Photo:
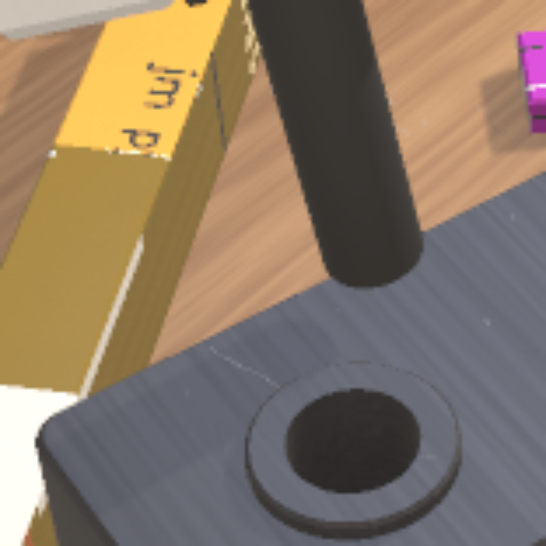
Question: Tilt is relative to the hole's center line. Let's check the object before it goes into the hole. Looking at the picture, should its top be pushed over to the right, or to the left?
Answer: Right
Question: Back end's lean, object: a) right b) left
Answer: b
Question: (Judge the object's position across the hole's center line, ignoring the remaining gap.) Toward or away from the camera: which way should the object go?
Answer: Toward the camera
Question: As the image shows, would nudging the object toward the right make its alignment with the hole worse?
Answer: Yes
